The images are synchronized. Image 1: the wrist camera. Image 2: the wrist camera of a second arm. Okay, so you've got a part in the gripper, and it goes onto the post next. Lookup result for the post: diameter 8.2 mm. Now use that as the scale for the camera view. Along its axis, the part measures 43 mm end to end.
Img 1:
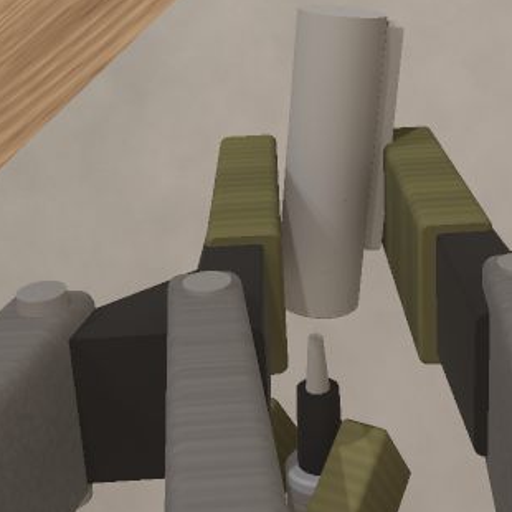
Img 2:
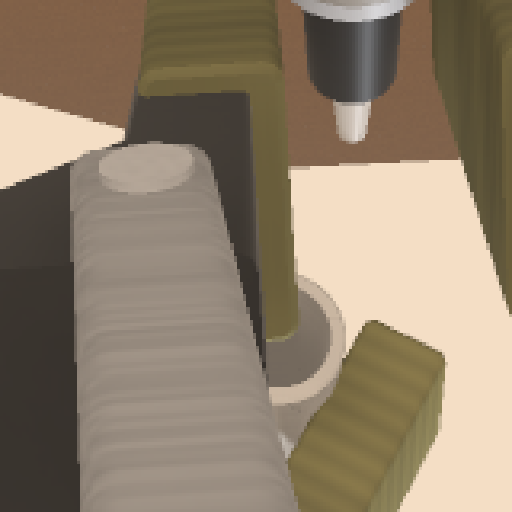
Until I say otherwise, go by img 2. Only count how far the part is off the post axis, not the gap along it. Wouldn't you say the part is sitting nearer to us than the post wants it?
Yes

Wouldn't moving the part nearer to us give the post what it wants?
No

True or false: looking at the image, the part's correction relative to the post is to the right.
True

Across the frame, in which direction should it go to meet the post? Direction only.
right

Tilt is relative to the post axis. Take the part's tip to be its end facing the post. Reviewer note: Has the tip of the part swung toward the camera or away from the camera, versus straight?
The tip has swung 5° toward the camera.

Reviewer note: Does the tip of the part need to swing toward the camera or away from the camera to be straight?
The tip needs to swing 5° away from the camera.

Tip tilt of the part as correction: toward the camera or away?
As correction, the tip should be tilted 5° away from the camera.

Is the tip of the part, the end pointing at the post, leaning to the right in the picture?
Yes

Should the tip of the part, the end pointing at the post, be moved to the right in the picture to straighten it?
No

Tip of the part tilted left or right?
Right
